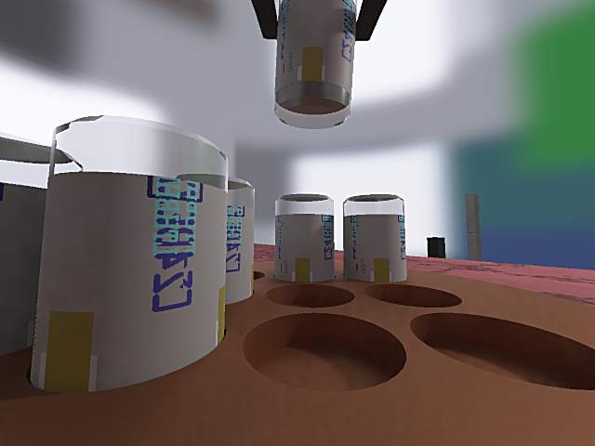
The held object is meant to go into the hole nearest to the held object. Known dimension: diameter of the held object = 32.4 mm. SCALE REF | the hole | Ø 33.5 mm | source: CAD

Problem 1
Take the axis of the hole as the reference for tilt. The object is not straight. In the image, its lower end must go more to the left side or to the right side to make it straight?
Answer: right
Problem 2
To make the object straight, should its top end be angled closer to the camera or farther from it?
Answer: It should be angled farther from the camera.
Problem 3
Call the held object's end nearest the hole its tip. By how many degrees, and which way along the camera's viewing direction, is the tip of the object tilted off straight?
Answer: 8° away from the camera
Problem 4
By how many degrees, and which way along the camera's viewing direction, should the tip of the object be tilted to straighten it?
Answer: 8° toward the camera
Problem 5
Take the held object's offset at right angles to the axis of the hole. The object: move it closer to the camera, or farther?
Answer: Closer
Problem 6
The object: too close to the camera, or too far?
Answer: Too far
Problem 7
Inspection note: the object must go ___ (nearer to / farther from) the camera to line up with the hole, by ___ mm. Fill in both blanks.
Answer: Nearer to, 5.9 mm
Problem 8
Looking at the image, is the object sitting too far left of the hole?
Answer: No
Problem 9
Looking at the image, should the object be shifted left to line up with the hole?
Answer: Yes
